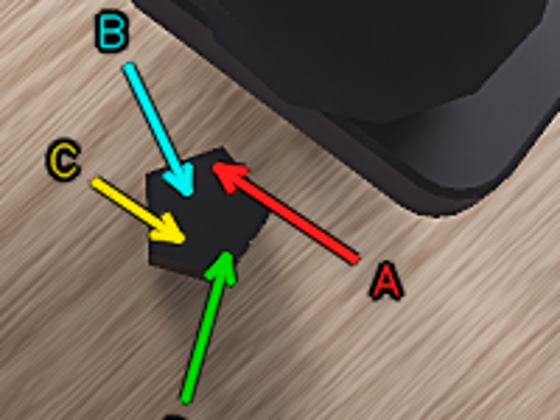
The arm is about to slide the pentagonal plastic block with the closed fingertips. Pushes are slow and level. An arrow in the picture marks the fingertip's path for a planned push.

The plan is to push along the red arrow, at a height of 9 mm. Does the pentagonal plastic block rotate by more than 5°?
Yes
